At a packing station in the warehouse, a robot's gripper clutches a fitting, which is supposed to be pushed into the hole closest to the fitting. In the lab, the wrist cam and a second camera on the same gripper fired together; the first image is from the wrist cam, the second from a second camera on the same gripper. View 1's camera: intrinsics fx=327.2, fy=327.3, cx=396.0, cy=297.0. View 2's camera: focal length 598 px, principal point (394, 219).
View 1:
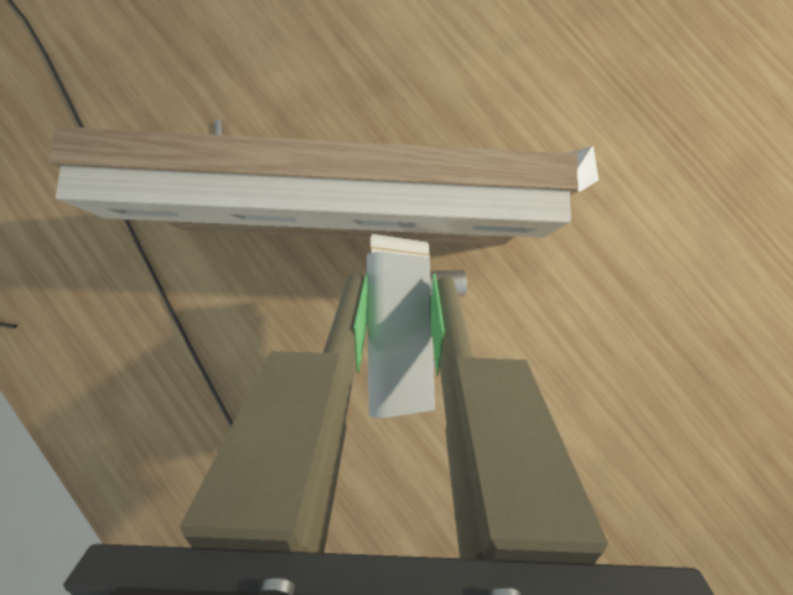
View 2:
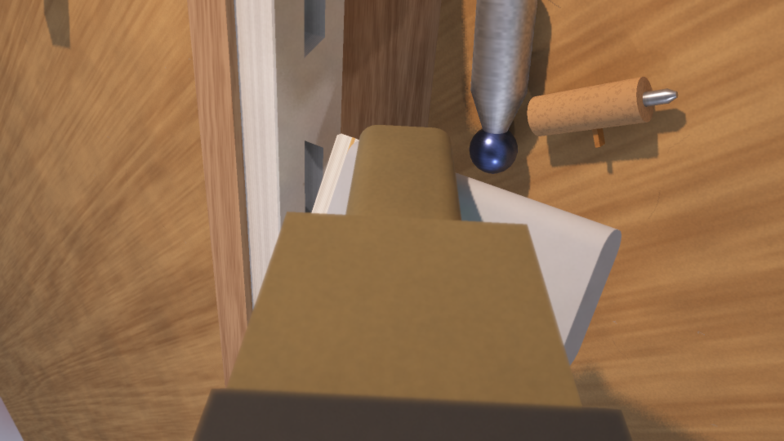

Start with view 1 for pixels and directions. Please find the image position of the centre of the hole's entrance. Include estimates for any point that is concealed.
(386, 224)
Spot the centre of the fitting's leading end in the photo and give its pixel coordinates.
(398, 240)
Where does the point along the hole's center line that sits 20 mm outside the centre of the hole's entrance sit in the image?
(384, 266)
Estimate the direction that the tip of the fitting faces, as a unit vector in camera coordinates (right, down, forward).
[-0.02, -0.99, 0.13]
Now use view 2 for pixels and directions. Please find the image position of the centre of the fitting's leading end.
(326, 187)
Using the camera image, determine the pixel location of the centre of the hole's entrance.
(313, 191)
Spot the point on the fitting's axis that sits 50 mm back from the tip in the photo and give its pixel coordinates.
(487, 256)
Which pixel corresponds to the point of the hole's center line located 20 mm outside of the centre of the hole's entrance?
(367, 217)
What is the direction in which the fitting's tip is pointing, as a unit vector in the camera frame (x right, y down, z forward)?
[-0.76, -0.33, 0.57]
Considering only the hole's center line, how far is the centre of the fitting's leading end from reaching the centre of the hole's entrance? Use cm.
0.8 cm
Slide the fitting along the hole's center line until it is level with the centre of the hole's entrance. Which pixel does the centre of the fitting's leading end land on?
(304, 176)
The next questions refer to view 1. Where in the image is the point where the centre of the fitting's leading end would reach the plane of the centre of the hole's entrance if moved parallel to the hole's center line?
(399, 222)
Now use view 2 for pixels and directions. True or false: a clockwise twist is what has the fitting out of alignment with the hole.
True
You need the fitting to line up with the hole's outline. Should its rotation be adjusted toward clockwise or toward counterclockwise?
It should be adjusted toward counterclockwise.
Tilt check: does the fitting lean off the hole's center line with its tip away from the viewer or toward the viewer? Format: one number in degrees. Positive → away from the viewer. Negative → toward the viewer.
2.7
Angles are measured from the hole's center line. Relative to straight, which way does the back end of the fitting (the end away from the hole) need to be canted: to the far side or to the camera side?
Far side
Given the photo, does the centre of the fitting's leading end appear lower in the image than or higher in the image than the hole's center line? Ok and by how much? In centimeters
higher, 0.2 cm
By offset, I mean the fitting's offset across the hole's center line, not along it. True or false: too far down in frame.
False
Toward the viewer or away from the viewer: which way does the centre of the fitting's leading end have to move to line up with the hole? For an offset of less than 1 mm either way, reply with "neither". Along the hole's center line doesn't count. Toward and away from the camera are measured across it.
away
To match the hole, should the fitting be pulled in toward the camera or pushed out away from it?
Pushed out
